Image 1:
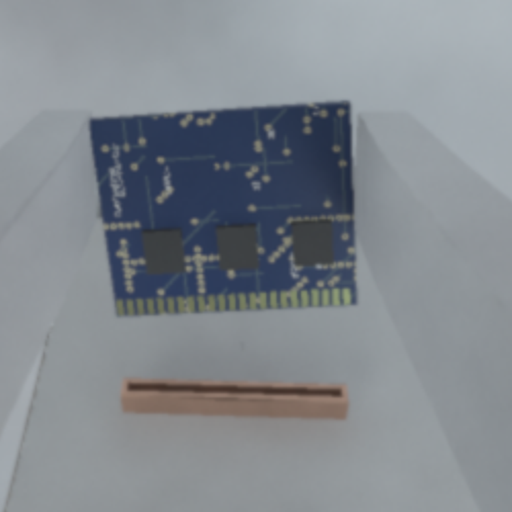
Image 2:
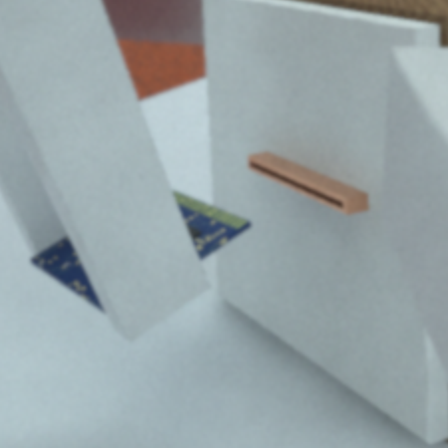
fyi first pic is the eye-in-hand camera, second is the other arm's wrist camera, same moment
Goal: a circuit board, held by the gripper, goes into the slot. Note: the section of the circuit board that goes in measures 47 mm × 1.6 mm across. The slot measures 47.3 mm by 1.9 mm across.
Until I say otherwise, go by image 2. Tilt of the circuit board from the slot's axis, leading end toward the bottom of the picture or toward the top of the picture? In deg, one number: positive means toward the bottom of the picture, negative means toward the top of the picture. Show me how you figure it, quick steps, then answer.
Leading end at (199, 202)
30 mm back along its center line: (106, 262)
If it were straight, that would be at (94, 223)
The difference has a component of 40.3 px toward the bottom of the picture
At about 4.09 px/mm, that's 40.3 / 4.09 = 9.9 mm
Its back end leans asin(9.9 / 30) = 19° that way, so its leading end points toward the top of the picture
Final answer: -19

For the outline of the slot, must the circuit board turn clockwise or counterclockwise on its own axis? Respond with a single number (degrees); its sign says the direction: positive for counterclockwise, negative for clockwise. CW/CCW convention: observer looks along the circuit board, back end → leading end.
-1

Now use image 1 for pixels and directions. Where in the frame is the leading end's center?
(235, 309)

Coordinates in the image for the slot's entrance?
(234, 389)

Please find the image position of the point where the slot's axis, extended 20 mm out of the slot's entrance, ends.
(235, 336)

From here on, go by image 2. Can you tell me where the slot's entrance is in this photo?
(292, 182)

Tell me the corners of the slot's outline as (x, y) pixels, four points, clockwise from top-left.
(249, 160), (342, 201), (343, 209), (249, 166)

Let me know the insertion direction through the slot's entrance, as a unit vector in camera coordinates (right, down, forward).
[0.90, -0.09, 0.42]

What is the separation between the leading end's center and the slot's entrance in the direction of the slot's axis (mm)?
29.0

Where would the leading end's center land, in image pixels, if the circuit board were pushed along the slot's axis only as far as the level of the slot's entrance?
(293, 183)

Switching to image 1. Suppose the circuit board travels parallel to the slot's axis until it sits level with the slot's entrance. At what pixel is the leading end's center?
(233, 389)
